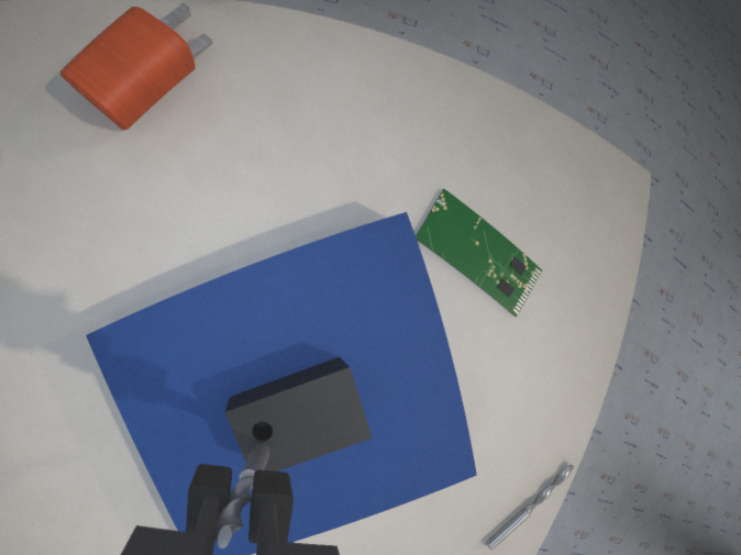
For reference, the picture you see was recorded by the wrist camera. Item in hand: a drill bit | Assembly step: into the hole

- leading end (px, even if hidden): (261, 451)
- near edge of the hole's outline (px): (262, 421)
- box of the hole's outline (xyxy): [252, 421, 272, 441]
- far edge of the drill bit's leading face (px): (261, 458)
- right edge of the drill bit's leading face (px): (268, 451)
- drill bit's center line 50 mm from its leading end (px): (239, 501)
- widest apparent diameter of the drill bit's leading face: 14 px
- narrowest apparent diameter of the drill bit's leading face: 13 px
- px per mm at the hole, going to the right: 2.6
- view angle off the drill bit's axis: 17.7°
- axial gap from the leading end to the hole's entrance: 2.5 mm
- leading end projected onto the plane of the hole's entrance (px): (261, 449)
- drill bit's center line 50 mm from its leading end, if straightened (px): (260, 517)

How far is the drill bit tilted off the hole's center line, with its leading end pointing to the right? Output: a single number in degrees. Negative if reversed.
6.6

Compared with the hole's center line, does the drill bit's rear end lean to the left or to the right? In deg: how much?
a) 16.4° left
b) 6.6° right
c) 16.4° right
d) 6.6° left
d

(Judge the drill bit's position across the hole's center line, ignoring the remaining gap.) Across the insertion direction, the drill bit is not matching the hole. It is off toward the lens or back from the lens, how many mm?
Back from the lens, 7.2 mm.

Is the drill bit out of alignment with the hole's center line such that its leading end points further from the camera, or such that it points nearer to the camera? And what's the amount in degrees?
further, 5.1°

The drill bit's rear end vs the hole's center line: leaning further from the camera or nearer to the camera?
nearer
